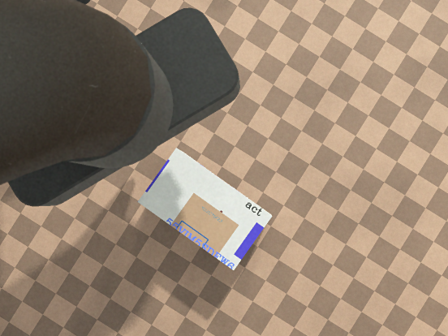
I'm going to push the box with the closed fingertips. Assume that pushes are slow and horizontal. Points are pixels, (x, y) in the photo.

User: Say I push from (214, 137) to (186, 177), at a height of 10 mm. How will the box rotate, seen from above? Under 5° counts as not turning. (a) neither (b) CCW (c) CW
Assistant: b
